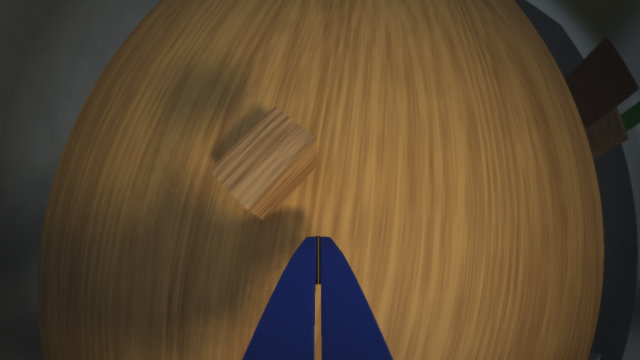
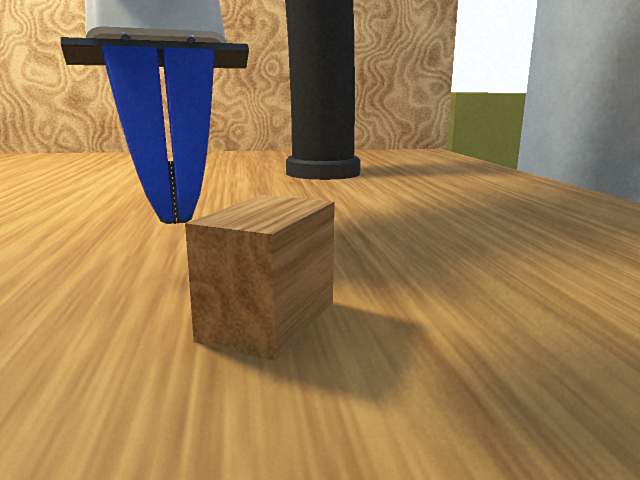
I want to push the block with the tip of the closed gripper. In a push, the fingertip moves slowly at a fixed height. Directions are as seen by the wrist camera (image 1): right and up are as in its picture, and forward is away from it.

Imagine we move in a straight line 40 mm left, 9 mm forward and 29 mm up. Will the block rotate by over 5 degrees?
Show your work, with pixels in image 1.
The push goes from (318, 239) to (253, 188).
In image 1, it goes mostly left.
The center of mass is at (269, 168). Projected to the push's height, it's at (265, 162).
The push's line passes below the center of mass.
Pushing left, below the center of mass, turns it clockwise.
Answer: Yes

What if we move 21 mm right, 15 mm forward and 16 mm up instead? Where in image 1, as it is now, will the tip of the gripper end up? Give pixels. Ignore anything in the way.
(351, 208)

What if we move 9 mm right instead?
(334, 239)
